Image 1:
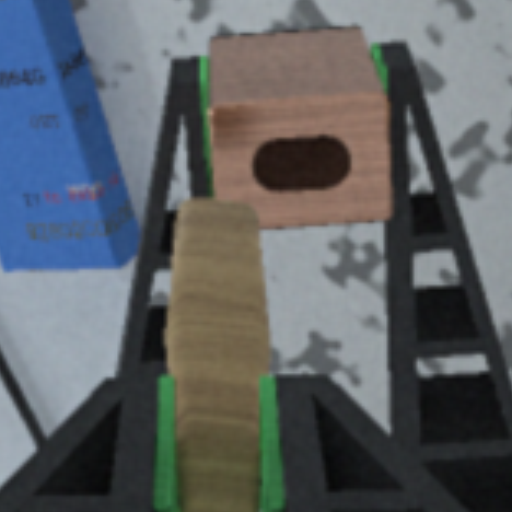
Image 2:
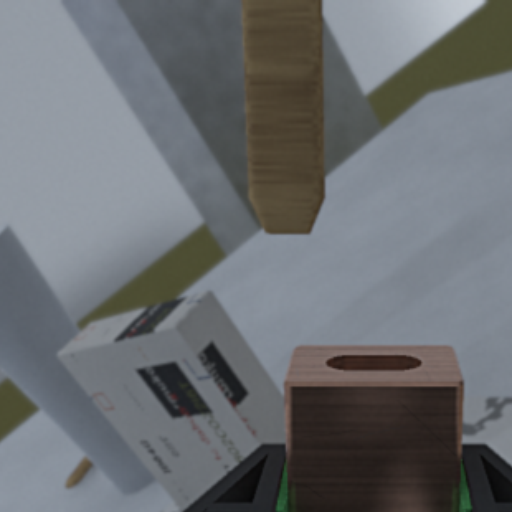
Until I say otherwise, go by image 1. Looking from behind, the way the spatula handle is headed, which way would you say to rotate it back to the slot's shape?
Counterclockwise.
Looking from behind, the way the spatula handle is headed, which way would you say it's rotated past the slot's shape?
Clockwise.
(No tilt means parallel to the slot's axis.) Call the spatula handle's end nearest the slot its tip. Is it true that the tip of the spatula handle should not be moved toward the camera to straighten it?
No
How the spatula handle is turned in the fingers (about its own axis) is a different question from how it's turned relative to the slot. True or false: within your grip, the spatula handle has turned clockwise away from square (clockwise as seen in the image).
True
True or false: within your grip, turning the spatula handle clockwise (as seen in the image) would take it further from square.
True
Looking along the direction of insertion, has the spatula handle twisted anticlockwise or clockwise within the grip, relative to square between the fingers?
clockwise
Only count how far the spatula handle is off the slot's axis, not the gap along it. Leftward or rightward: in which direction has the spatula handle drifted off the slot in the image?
Leftward
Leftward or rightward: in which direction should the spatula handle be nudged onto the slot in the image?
Rightward
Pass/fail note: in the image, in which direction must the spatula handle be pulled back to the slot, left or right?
Right
